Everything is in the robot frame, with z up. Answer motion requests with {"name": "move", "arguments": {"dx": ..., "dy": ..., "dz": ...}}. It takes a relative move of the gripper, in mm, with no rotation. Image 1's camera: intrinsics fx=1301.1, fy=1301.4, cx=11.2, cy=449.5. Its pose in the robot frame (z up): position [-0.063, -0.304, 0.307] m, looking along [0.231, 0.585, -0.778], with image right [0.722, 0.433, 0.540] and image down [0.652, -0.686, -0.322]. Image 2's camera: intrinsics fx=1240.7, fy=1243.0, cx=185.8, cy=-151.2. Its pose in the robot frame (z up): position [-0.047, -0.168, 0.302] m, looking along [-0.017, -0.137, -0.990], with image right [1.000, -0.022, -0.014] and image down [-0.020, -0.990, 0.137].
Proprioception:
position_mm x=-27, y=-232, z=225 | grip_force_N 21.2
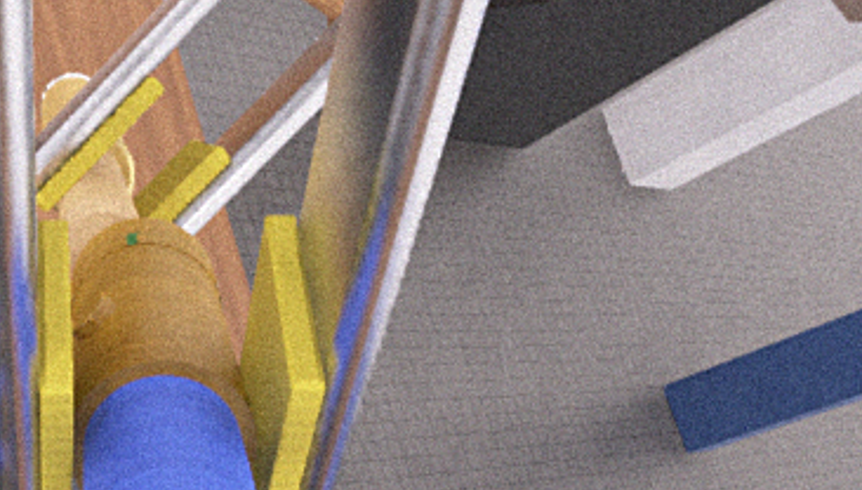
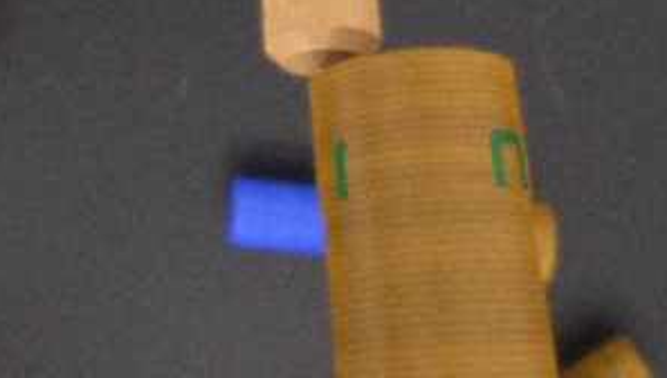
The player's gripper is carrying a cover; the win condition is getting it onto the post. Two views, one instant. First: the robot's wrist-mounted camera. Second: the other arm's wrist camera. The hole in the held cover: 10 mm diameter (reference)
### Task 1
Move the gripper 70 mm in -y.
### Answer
{"name": "move", "arguments": {"dx": 0, "dy": -70, "dz": 0}}

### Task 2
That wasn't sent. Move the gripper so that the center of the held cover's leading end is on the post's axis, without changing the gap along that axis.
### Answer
{"name": "move", "arguments": {"dx": -7, "dy": 0, "dz": 0}}
